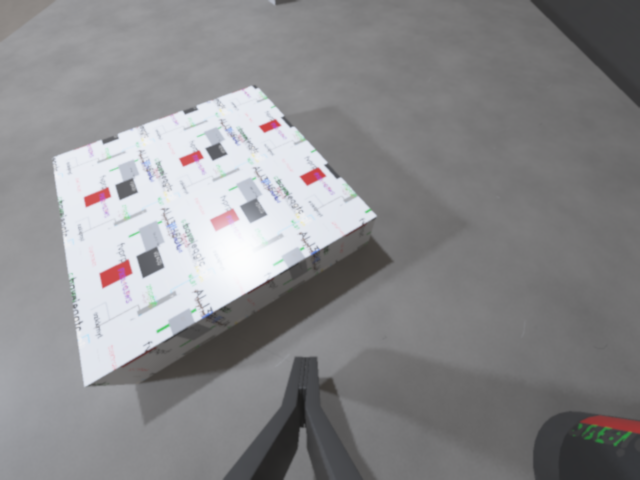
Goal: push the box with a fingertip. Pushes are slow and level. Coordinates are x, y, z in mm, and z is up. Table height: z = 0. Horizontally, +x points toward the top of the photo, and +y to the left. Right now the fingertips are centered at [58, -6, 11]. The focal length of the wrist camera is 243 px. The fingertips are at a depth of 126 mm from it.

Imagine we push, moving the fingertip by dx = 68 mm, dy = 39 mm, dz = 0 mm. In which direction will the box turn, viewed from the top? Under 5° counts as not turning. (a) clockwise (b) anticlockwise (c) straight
c

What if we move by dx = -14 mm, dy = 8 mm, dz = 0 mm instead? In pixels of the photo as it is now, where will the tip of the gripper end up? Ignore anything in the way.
[290, 406]
